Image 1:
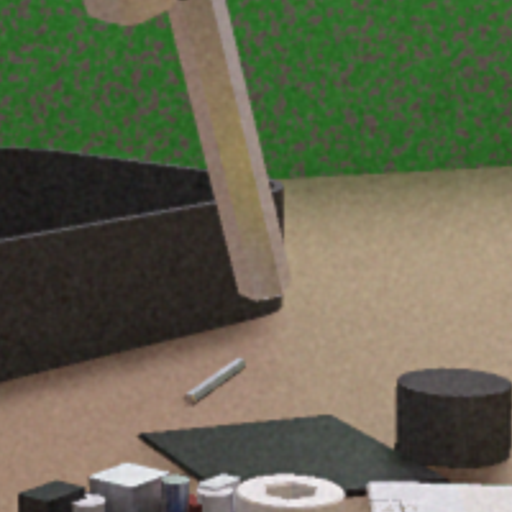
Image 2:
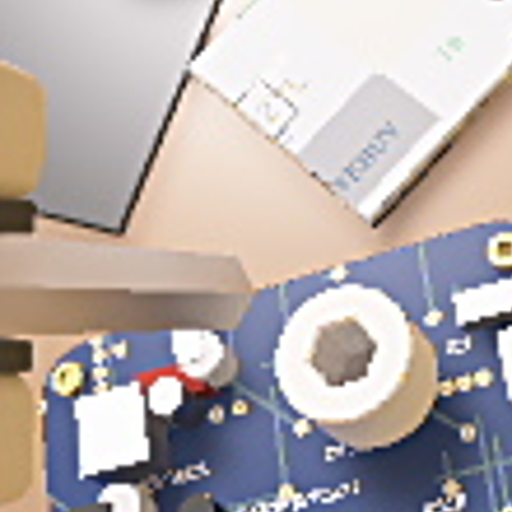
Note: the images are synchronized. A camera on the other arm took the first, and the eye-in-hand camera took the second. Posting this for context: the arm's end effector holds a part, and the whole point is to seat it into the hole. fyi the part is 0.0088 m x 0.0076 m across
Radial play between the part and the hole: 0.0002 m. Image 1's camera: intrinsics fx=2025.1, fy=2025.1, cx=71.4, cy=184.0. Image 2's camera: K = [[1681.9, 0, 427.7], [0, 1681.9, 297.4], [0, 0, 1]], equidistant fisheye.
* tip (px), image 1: (266, 289)
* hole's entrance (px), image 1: (289, 490)
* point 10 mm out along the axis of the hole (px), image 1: (290, 431)
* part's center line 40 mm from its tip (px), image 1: (210, 64)
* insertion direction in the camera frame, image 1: [0.00, 0.99, 0.15]
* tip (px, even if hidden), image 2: (218, 292)
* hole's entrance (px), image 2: (341, 352)
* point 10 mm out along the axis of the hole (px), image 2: (312, 325)
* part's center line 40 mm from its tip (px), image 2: (43, 287)
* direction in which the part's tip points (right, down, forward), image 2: [0.24, 0.01, 0.97]
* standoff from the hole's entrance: 3.43 cm
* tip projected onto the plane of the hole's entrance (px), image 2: (333, 392)
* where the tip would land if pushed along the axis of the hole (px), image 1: (263, 495)

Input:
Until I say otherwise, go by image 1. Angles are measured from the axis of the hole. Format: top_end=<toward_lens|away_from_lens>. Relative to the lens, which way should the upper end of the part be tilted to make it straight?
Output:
top_end=away_from_lens

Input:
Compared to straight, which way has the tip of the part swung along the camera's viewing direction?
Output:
Away from the camera

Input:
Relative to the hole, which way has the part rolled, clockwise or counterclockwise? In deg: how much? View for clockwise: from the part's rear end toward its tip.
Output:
clockwise, 17°

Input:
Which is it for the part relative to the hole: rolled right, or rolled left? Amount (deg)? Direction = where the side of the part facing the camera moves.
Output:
left, 17°

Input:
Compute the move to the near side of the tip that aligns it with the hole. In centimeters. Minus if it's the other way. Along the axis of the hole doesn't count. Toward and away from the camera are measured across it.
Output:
-0.29

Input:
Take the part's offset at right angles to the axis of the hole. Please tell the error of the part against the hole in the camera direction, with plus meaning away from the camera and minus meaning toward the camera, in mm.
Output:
-2.9 mm

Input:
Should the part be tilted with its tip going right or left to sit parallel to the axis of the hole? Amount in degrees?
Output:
left, 13°

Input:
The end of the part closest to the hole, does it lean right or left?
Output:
It leans right.

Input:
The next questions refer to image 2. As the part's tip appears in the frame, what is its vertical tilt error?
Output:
Tip tilted up

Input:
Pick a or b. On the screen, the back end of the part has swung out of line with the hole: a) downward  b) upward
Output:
a
